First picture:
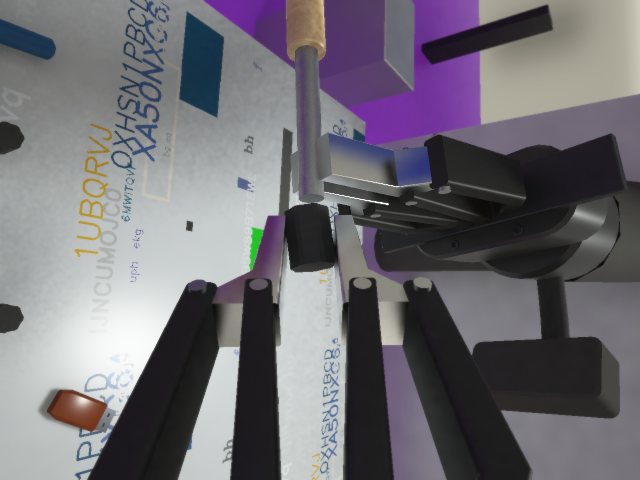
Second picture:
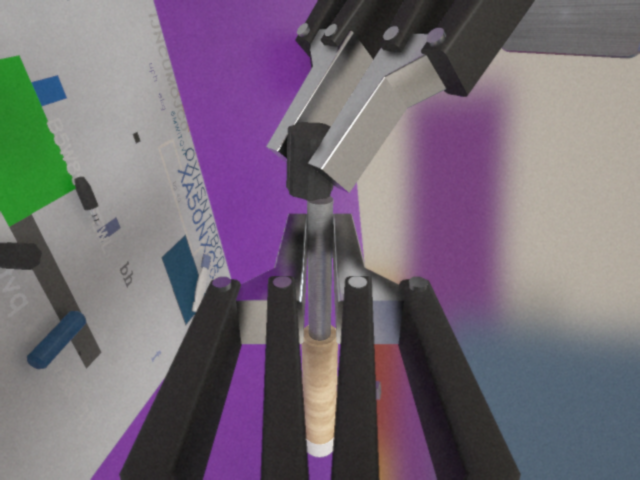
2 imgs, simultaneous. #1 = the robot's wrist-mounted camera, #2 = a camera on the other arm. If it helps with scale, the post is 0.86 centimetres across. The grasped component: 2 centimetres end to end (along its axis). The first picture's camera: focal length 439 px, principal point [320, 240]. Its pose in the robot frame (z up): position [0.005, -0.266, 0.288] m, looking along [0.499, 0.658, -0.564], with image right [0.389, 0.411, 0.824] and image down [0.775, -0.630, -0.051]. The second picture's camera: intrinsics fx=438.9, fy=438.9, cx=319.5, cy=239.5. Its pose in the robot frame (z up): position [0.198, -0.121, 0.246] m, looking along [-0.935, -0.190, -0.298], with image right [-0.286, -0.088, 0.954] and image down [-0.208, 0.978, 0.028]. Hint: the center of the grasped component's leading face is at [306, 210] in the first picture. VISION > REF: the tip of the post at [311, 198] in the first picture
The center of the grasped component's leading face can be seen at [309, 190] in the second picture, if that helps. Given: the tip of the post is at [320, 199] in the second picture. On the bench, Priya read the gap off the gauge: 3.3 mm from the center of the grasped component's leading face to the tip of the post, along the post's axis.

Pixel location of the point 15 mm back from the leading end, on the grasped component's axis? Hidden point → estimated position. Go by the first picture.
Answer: [311, 253]
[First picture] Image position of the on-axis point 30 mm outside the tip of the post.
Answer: [314, 287]
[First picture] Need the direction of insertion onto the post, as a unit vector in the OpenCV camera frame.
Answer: [-0.04, -0.97, 0.25]
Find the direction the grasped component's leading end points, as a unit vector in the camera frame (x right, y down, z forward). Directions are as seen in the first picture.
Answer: [-0.13, -0.96, 0.25]
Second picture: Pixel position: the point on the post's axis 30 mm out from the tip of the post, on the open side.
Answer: [320, 105]
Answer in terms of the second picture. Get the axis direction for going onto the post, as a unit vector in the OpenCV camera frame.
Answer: [0.00, 0.87, 0.49]
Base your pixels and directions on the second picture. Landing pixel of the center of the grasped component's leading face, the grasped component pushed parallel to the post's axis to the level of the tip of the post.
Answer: [309, 199]
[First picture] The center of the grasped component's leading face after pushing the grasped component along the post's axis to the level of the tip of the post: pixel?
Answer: [305, 201]
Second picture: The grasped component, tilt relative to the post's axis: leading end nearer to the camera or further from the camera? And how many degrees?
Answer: Further, 4.0°
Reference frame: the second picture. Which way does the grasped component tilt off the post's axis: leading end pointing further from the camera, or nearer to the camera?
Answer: Further
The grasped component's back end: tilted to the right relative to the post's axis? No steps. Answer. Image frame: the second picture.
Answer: Yes
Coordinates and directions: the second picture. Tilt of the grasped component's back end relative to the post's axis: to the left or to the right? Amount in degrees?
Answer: Right, 3.6°
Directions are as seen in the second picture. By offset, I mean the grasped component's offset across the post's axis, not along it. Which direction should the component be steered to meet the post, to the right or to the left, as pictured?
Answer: It should be steered to the right.
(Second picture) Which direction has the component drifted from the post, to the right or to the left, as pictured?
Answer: It has drifted to the left.
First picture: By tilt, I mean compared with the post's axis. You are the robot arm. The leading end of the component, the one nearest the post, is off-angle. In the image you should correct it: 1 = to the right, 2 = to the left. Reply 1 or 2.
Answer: 1
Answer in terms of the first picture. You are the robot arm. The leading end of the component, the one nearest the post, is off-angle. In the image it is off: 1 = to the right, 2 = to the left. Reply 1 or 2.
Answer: 2
